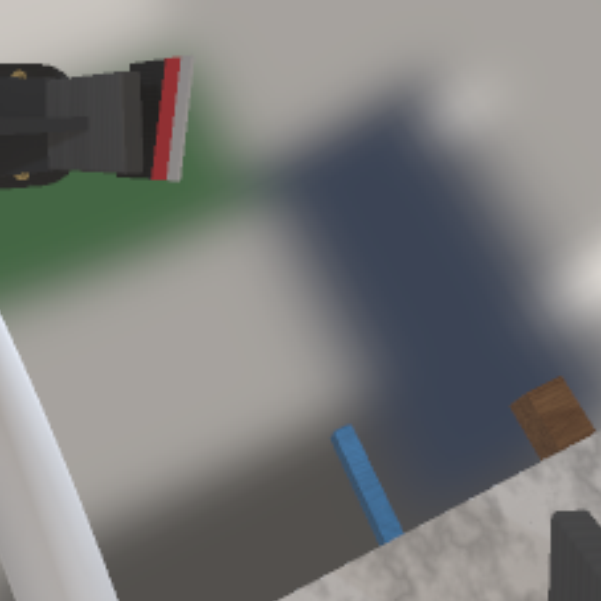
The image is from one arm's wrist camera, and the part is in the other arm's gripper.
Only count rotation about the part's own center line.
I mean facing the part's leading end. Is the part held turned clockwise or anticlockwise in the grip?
Clockwise
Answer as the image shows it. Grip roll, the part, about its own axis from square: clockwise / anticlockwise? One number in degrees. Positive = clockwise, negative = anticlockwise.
10
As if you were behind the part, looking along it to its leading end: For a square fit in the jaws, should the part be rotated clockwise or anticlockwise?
Clockwise
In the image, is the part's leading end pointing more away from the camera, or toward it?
Toward
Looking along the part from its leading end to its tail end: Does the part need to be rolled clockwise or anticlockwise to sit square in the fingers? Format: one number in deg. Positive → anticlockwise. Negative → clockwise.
10
